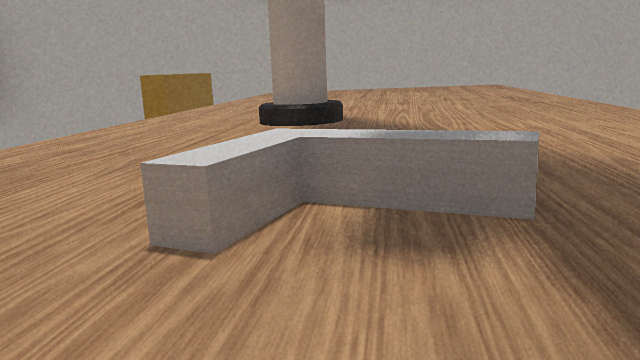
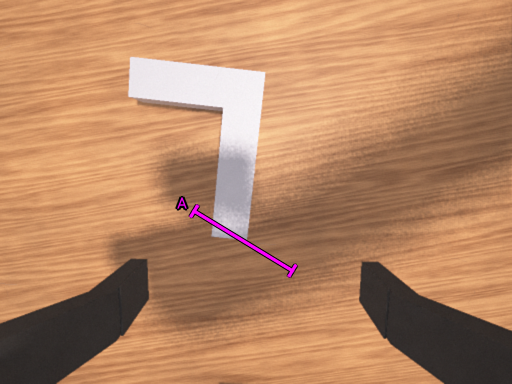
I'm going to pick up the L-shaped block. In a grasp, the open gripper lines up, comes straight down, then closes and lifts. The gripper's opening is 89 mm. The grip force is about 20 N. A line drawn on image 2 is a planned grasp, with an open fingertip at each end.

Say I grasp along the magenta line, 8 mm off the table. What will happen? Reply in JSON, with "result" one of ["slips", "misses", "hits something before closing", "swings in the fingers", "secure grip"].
{"result": "slips"}

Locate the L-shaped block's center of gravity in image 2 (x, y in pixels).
[218, 132]
